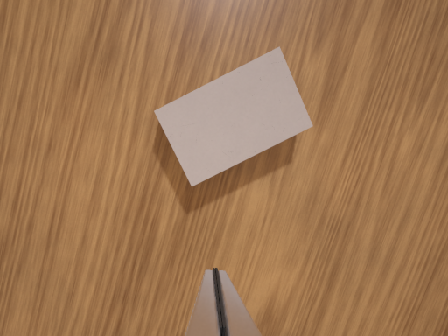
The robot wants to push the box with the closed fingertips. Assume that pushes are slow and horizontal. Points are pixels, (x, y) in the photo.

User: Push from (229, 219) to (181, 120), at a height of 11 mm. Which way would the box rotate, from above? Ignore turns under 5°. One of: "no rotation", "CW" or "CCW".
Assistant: CW
